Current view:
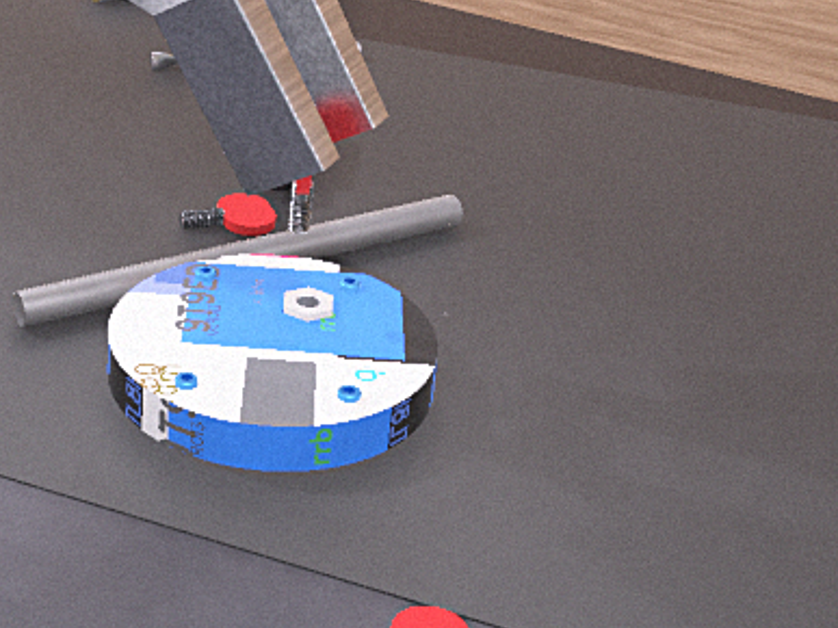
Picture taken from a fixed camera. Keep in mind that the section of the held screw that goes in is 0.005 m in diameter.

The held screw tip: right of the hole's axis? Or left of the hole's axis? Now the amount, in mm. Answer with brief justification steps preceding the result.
Bottom at (299, 228), hole at (308, 300)
Gap along the axis ≈ 19.0 mm
Pushed straight in, it lands at (294, 301)
Its miss has a component of 13.7 px left
Scale that way ≈ 4.31 px/mm
Offset = 13.7 / 4.31 = 3.2 mm
So: 3.2 mm left
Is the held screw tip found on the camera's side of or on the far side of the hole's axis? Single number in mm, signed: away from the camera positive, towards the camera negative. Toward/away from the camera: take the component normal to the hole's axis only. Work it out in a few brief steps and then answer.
Bottom at (299, 228), hole at (308, 300)
Gap along the axis ≈ 19.0 mm
Pushed straight in, it lands at (294, 301)
Its miss has a component of 1.5 px towards the camera
Scale that way ≈ 2.13 px/mm
Offset = 1.5 / 2.13 = 0.7 mm
So: -0.7
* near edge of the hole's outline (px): (308, 306)
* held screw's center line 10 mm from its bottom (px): (302, 189)
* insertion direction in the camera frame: [-0.03, 0.91, 0.42]
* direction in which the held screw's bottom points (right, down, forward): [-0.04, 0.89, 0.45]
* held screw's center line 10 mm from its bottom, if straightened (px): (302, 189)
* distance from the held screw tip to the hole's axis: 3.3 mm
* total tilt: 2°
